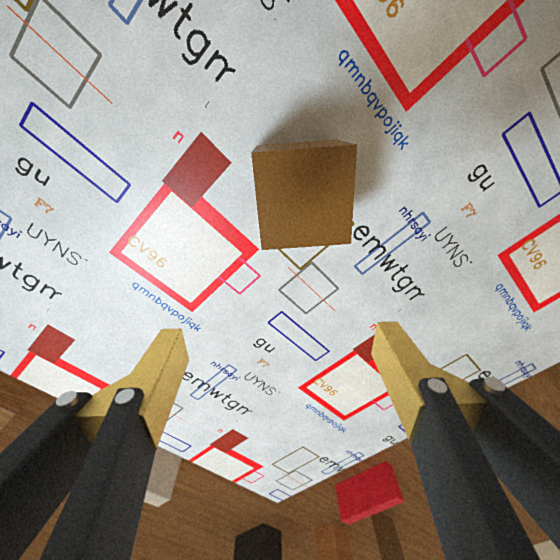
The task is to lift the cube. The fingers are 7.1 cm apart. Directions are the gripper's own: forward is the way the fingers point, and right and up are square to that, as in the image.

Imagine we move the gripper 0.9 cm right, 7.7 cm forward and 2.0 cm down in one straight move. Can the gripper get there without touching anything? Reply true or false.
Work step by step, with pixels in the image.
Path of the gripper's tip: [280, 341] to [292, 284]
Height above the table: 14.4 cm to 6.7 cm
Nothing is in the way.
Answer: true

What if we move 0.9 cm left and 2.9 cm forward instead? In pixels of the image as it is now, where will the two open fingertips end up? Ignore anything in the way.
[182, 303] and [334, 298]

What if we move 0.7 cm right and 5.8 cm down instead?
[222, 437] and [370, 432]
